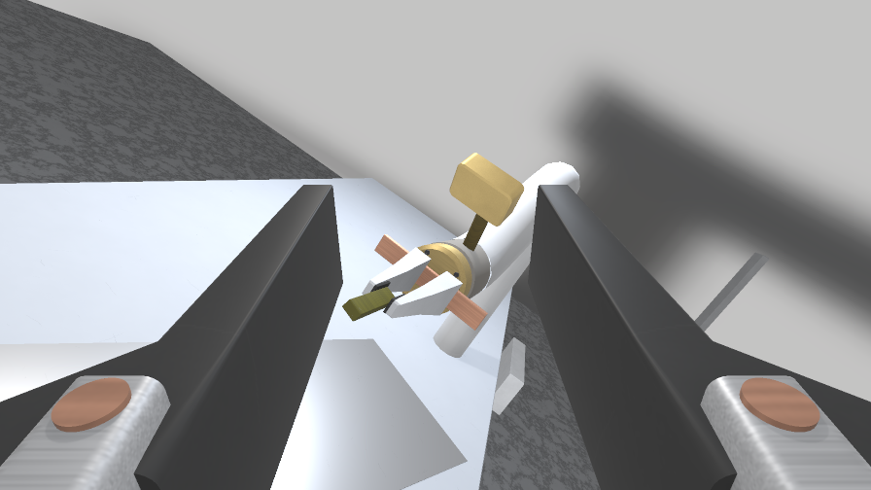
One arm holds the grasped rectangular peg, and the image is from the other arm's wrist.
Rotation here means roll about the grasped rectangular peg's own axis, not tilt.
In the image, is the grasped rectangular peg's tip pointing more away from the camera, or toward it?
Toward
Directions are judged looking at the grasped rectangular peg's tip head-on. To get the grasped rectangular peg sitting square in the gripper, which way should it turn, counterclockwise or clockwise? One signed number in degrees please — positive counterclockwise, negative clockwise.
15
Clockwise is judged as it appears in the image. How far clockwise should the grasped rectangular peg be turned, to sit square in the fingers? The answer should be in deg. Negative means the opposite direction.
-15
